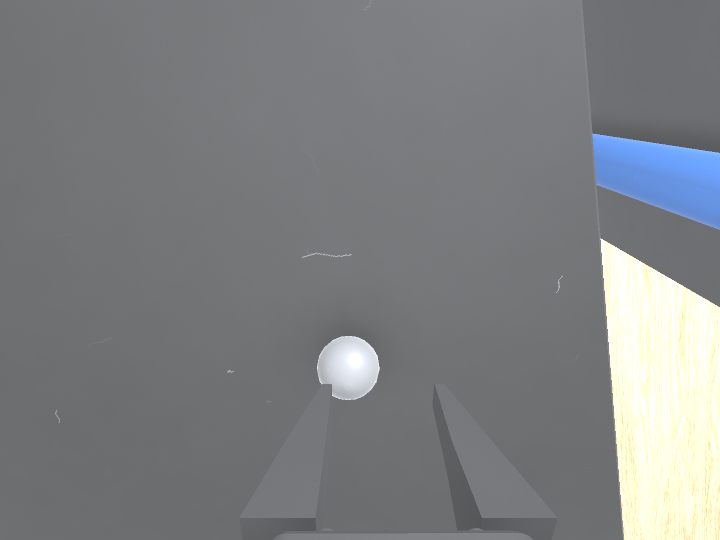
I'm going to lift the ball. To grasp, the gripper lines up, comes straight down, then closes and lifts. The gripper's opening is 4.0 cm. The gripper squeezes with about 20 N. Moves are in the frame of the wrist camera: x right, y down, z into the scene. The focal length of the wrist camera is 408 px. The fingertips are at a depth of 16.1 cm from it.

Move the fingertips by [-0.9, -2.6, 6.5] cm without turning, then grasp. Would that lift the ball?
No.

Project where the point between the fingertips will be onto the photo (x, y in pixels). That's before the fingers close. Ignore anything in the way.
[359, 312]
